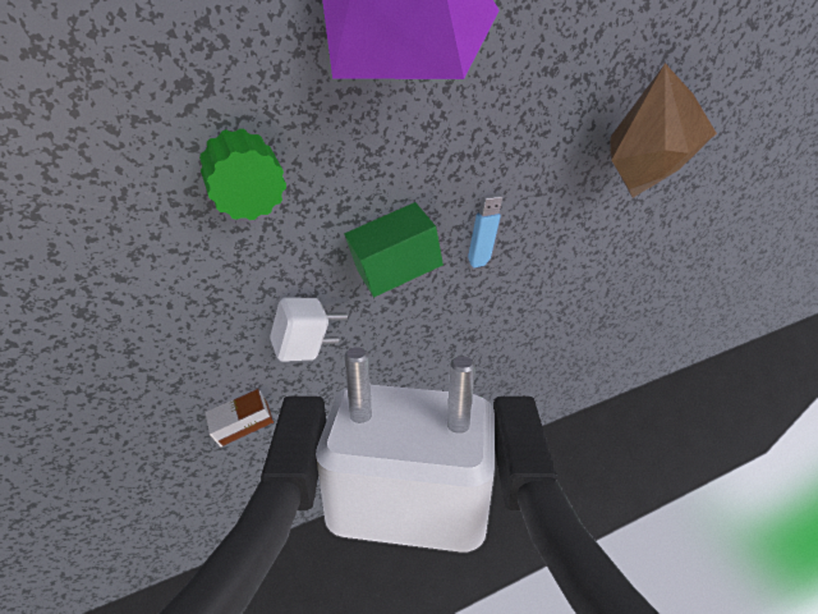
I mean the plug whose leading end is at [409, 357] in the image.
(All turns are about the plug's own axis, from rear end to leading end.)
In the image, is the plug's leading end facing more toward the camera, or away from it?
toward

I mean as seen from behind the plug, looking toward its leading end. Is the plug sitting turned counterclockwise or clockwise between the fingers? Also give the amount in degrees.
7.8° counterclockwise

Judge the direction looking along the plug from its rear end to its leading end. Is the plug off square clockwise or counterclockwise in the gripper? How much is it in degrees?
7.8° counterclockwise
